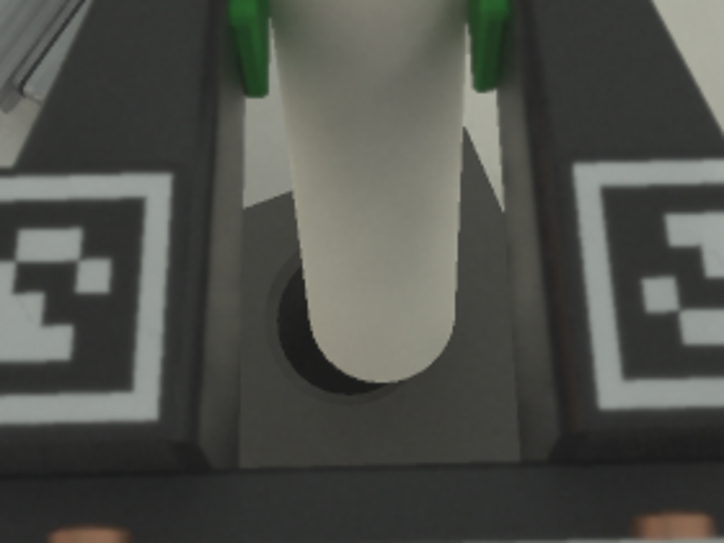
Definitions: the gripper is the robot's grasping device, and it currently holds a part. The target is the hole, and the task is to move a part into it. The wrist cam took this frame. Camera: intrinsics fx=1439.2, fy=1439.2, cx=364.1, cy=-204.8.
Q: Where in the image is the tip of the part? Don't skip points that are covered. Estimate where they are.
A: (382,312)
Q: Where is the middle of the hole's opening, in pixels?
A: (349,315)
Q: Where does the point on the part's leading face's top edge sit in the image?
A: (381,251)
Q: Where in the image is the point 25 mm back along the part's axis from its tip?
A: (377,213)
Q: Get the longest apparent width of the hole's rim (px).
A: 149 px
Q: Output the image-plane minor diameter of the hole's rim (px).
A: 144 px
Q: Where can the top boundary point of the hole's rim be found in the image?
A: (349,243)
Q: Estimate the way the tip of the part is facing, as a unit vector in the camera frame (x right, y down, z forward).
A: [0.03, 0.69, 0.73]
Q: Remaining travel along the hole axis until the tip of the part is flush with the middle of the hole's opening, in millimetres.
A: 8.7 mm
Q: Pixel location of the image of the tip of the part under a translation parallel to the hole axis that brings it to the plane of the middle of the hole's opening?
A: (382,332)
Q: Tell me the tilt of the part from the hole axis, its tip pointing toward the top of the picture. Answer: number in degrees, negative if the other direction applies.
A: -8
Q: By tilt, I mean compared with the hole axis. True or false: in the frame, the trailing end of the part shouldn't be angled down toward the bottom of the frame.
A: False
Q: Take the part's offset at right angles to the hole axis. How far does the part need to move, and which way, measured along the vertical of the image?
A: 2.0 mm toward the top
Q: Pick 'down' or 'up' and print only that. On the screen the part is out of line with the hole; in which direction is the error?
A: down
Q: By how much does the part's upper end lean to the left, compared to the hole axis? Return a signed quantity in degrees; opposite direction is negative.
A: 1
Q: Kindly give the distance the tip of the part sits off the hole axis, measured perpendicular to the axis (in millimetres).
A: 4.6 mm
